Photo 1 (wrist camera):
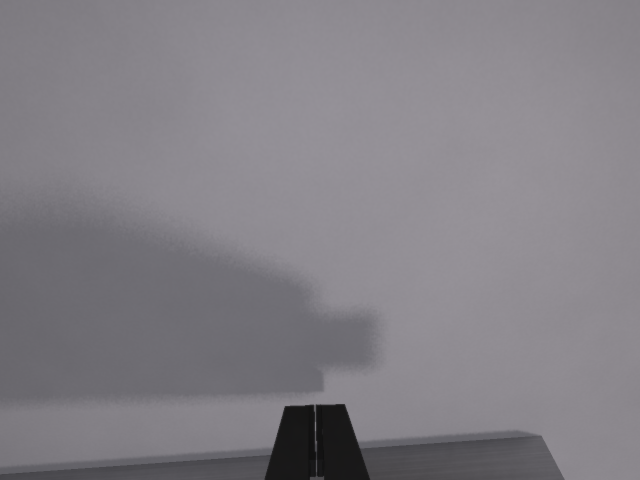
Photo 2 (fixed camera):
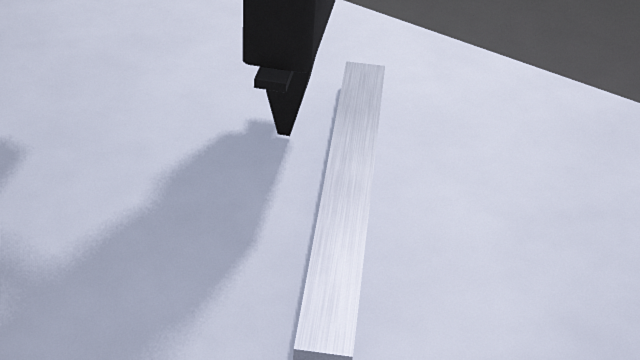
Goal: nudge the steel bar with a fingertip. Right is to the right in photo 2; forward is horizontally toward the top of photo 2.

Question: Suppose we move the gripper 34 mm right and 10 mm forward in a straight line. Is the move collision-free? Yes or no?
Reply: No
